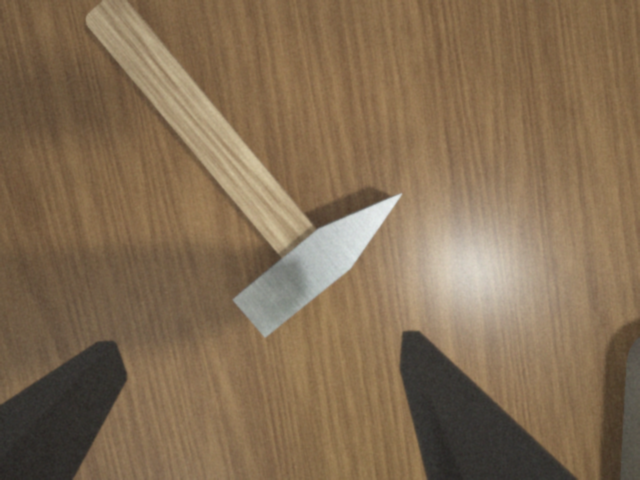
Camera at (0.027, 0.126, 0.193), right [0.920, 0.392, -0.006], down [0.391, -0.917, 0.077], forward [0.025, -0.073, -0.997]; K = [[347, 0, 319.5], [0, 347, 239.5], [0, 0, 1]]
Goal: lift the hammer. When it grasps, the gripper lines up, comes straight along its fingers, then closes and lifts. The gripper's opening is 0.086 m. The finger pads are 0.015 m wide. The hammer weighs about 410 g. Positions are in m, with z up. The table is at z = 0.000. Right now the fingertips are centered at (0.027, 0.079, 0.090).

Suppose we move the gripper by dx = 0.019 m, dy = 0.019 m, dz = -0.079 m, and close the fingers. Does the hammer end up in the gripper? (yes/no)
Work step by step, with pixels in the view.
Open fingertips: (253, 277) and (414, 272)
Their height above the table: 0.010 m
Way in: a finger hits the hammer at (248, 306).
Answer: no

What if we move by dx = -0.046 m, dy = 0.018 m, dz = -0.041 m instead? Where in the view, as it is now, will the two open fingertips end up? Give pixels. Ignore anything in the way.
(92, 238) and (296, 230)

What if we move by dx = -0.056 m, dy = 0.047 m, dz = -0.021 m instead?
(55, 156) and (297, 147)

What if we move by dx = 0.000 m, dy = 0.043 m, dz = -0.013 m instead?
(188, 229) and (444, 220)
